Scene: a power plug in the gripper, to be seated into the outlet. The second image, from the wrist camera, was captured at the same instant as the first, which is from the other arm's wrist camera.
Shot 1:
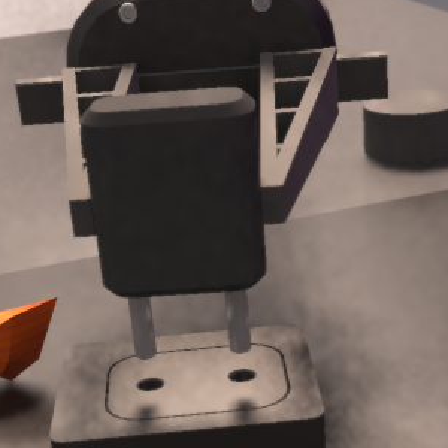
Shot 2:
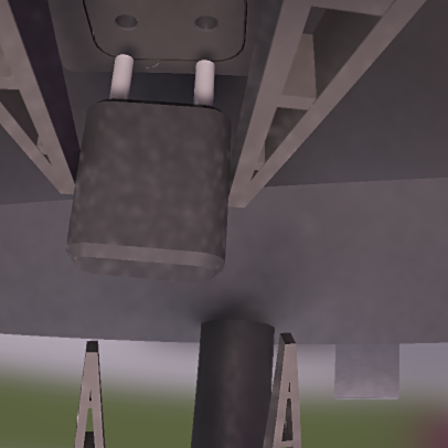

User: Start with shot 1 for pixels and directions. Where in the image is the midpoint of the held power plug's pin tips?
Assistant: x=193, y=353

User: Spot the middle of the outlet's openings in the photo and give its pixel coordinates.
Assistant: x=196, y=379

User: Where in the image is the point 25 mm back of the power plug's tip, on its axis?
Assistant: x=181, y=234

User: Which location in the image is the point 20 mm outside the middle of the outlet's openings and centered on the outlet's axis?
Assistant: x=187, y=290

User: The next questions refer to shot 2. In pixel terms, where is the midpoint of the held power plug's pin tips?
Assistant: x=165, y=61

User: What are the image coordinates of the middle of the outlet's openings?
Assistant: x=166, y=23

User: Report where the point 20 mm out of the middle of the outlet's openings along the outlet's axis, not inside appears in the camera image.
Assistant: x=159, y=92

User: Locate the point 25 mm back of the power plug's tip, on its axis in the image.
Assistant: x=155, y=154

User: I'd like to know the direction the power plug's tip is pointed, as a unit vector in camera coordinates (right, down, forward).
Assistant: [0.09, -0.94, 0.34]

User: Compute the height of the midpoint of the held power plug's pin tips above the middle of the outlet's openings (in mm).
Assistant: 8

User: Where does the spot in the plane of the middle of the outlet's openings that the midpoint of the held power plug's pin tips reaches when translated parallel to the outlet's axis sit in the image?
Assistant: x=167, y=34

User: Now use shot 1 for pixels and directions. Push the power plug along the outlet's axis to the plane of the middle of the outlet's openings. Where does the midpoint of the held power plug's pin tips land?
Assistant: x=197, y=389

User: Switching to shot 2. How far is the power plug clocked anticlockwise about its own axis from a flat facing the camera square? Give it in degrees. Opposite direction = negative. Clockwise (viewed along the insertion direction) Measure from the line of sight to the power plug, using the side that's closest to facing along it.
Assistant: 3

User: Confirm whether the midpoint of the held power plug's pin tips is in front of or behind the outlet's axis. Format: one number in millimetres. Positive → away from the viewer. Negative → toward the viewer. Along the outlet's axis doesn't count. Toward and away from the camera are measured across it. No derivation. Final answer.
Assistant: 4

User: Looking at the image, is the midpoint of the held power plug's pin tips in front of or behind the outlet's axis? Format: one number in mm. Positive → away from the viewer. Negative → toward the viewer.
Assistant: 4

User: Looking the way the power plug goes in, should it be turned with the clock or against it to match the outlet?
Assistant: Against it

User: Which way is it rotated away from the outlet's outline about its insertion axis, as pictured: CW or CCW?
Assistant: CW

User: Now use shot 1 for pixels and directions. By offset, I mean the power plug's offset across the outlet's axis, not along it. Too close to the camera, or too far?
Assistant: Too close.

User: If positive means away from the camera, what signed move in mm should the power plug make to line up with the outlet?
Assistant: +4 mm
